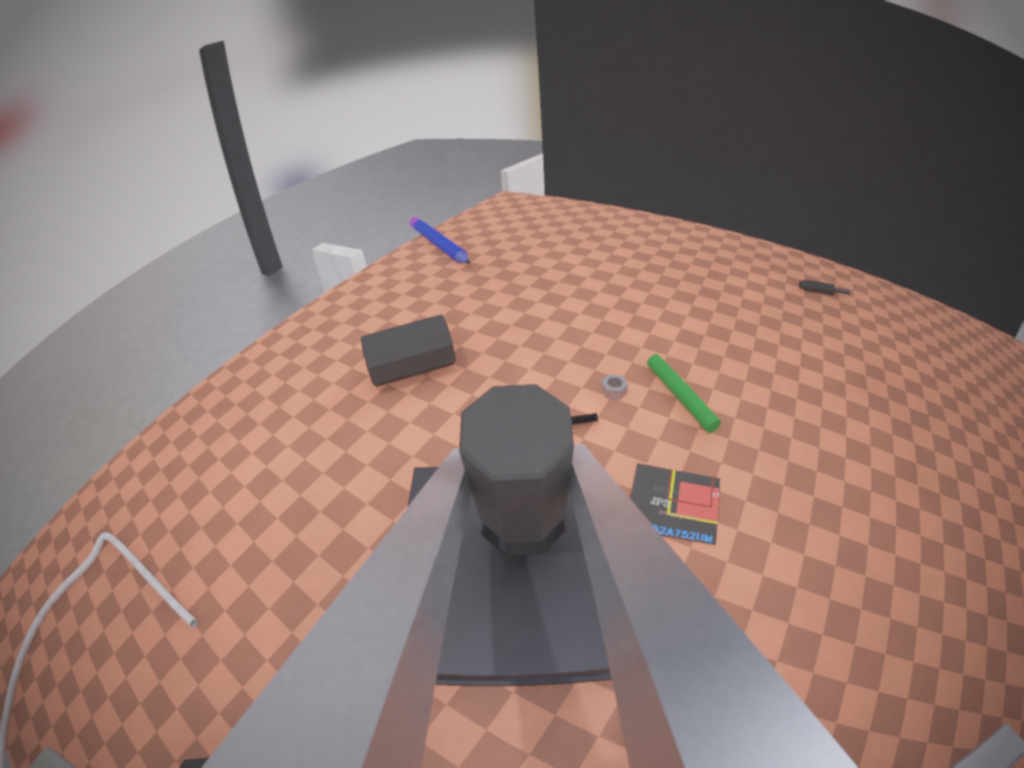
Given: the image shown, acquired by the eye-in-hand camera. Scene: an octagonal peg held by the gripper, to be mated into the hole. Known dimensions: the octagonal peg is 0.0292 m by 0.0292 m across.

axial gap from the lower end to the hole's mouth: 10.0 mm
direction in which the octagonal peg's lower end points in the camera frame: [0.05, 0.63, 0.78]
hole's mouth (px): (523, 518)
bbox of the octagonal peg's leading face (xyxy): [483, 469, 561, 540]
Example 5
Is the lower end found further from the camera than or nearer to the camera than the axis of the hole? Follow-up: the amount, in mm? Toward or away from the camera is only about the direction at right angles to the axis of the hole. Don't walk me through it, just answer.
nearer, 0.1 mm
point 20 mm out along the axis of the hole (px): (520, 487)
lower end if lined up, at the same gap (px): (522, 503)
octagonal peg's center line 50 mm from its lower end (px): (515, 426)
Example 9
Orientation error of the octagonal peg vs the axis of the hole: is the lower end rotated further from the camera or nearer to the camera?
further
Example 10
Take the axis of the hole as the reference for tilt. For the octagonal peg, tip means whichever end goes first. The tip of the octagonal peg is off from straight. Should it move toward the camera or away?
toward
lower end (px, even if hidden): (522, 503)
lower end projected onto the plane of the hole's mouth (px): (523, 518)
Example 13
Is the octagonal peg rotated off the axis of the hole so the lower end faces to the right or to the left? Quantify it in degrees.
0 degrees
